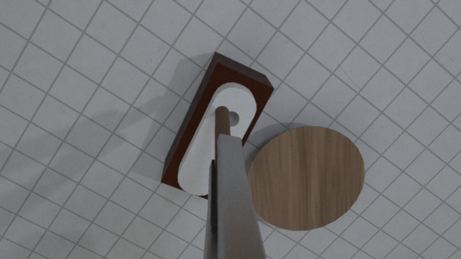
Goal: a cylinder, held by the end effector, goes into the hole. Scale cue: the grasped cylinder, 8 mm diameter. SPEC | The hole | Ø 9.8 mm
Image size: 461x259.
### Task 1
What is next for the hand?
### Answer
Swing the cylinder's back end 4 deg to the right and 11 deg toward the viewer, pivoting on its tip. Move the cylinder 4.5 mm to the right and 8.7 mm away from the viewer. Then push it straight in.
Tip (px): [222, 112]
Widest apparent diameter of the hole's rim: 17 px
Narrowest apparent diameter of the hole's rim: 15 px
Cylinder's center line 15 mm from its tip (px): [222, 127]
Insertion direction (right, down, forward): [-0.07, -0.38, 0.92]
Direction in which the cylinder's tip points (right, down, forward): [-0.03, -0.55, 0.83]
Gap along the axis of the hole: 9.6 mm
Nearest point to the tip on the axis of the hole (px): [232, 125]
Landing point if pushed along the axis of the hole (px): [221, 106]
